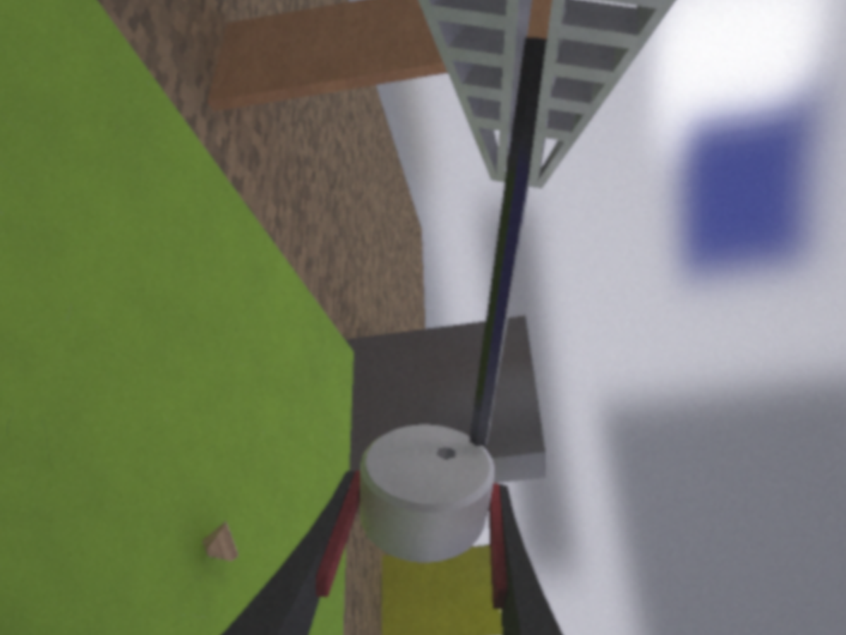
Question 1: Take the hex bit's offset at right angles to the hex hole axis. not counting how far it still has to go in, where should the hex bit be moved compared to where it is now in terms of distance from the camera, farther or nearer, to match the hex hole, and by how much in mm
nearer, 2.7 mm
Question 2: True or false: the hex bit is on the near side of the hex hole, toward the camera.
False
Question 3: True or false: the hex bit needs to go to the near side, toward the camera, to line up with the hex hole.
True
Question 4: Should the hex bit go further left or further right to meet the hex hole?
left
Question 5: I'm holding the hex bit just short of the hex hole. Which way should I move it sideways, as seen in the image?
Left.
